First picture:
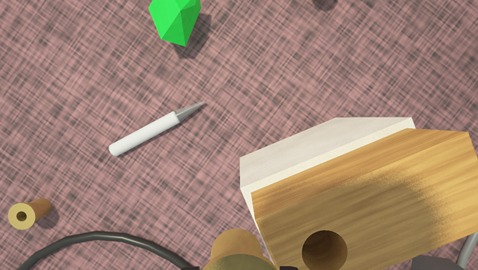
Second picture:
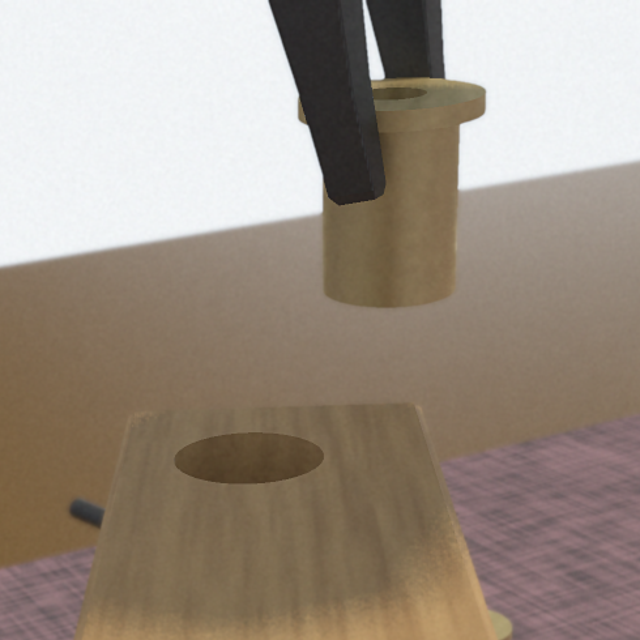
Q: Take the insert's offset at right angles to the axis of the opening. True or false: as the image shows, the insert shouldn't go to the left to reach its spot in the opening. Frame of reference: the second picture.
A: False
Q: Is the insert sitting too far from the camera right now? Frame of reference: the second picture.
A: Yes
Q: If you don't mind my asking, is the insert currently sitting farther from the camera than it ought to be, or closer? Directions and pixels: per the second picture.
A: farther
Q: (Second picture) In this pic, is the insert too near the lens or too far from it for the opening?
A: Too far
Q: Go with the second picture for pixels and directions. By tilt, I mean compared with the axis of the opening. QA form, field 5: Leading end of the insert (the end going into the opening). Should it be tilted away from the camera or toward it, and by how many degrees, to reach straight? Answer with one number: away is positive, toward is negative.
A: -3°
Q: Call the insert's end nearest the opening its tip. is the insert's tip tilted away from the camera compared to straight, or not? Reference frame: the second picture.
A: yes
